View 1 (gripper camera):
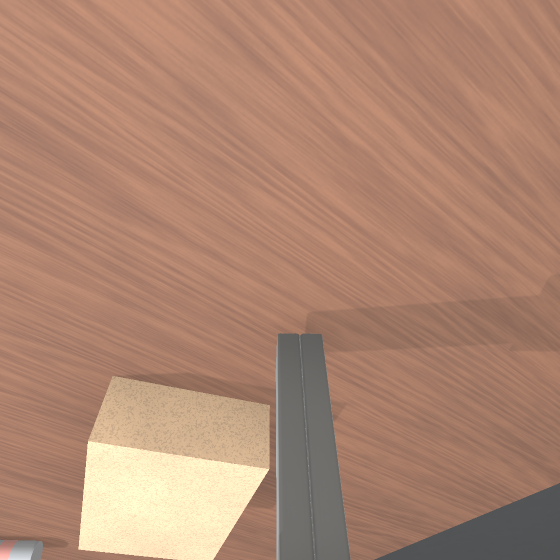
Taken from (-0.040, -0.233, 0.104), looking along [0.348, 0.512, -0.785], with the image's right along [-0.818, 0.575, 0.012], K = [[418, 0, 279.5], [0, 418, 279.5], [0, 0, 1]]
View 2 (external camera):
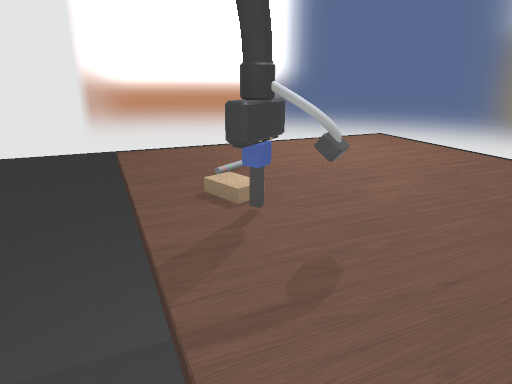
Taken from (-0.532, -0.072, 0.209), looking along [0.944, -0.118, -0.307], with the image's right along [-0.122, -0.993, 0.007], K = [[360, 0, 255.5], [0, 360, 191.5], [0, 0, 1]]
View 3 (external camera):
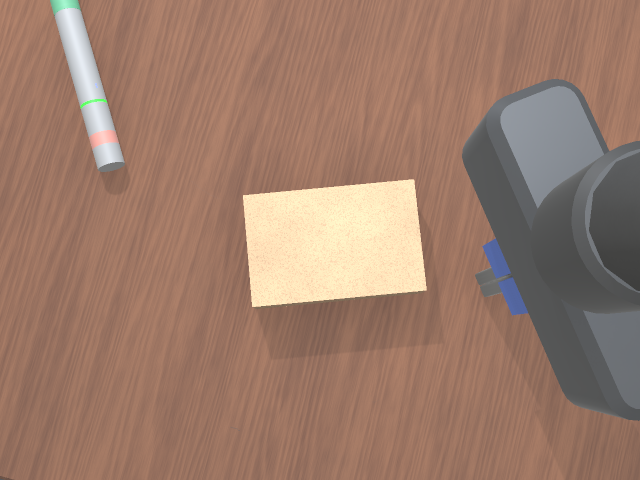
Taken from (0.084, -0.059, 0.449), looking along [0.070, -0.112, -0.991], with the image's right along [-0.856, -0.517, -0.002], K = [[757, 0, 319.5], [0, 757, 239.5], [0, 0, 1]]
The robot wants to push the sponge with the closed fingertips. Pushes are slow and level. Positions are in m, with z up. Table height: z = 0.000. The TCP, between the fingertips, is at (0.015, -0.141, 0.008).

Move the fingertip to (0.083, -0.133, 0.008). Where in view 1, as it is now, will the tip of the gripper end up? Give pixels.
(170, 428)

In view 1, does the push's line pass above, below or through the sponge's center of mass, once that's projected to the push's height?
Above it

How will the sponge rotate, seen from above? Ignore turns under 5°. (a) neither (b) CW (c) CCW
c
